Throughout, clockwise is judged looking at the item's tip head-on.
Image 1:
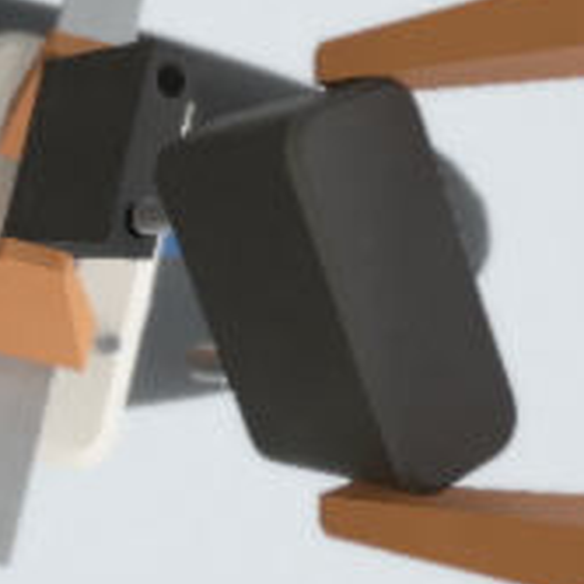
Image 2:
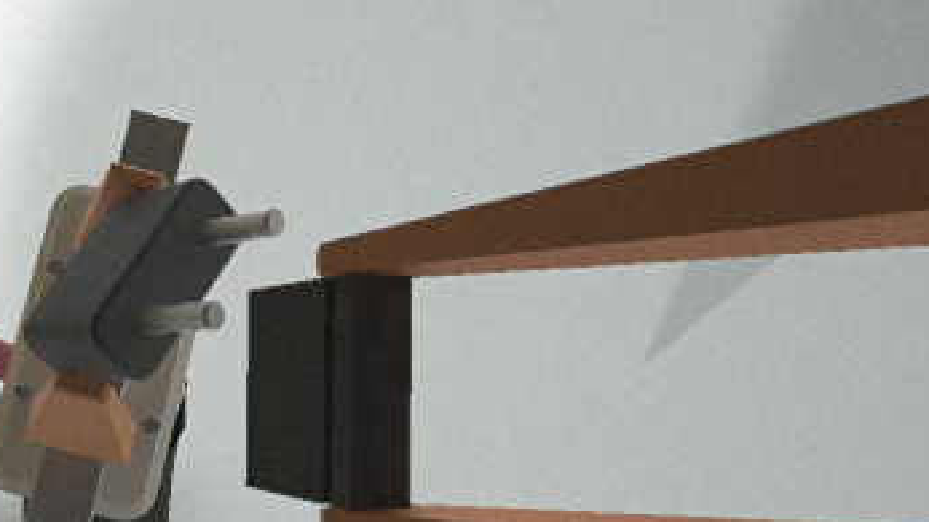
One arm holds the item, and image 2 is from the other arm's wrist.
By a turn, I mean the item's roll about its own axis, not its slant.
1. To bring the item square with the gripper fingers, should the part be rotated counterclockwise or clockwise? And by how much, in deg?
22.2 deg counterclockwise
